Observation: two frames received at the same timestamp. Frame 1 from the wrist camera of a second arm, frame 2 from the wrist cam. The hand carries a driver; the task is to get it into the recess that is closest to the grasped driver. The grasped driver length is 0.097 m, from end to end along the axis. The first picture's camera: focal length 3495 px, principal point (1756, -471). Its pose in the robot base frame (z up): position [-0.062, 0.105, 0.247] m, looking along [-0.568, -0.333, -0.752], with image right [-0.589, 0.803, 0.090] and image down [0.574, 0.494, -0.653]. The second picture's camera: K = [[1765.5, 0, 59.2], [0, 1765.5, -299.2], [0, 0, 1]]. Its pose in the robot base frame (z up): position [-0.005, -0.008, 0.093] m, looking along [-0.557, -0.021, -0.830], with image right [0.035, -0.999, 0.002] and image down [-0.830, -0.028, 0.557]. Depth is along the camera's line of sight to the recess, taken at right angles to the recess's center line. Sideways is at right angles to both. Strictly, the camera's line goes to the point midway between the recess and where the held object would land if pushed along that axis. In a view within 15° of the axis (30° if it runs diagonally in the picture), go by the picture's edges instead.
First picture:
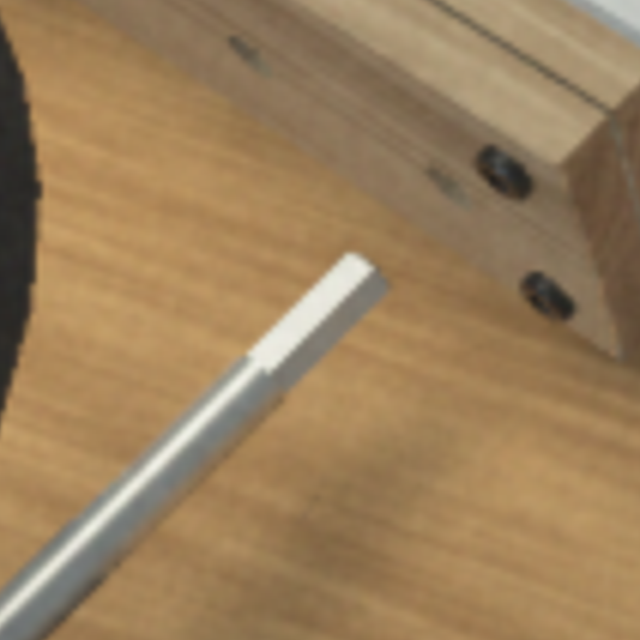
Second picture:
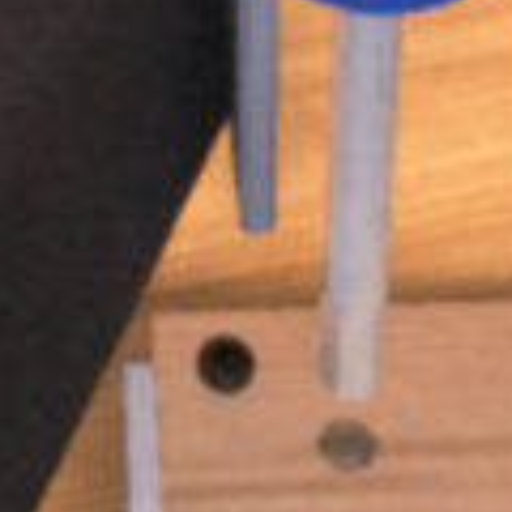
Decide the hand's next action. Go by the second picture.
It's lined up and straight, so slide it straight in.
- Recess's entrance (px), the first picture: (450, 188)
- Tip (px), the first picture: (370, 270)
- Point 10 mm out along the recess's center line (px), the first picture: (347, 290)
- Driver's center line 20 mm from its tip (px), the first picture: (151, 488)
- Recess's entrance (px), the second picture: (347, 444)
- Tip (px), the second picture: (349, 377)
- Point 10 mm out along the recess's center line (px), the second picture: (352, 360)
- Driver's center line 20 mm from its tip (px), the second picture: (359, 188)
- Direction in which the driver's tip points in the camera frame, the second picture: [0.06, 0.83, 0.56]
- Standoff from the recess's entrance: 8 mm
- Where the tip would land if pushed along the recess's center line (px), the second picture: (345, 443)
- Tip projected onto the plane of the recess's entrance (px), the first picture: (452, 189)

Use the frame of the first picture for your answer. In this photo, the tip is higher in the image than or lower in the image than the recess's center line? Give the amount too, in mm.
0 mm
